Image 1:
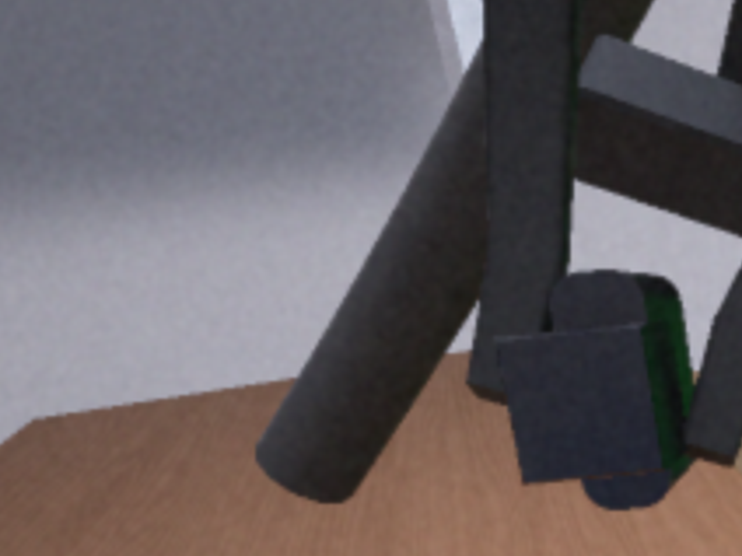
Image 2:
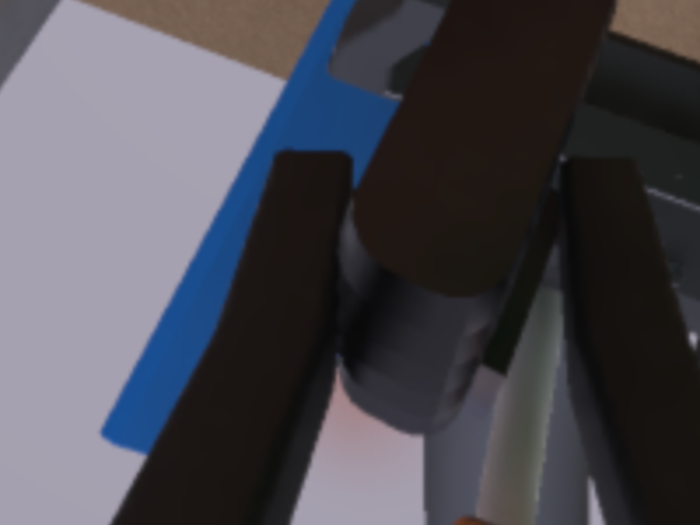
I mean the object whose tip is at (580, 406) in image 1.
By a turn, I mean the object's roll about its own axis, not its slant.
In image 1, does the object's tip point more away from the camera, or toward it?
Toward
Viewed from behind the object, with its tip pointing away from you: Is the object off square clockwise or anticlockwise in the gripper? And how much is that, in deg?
23 degrees clockwise
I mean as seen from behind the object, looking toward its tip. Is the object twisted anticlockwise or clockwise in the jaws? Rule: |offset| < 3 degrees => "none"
Clockwise
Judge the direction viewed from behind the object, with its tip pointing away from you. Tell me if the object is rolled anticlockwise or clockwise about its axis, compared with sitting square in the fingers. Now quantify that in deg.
23 degrees clockwise
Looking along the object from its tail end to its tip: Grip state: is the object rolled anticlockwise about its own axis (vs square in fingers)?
No
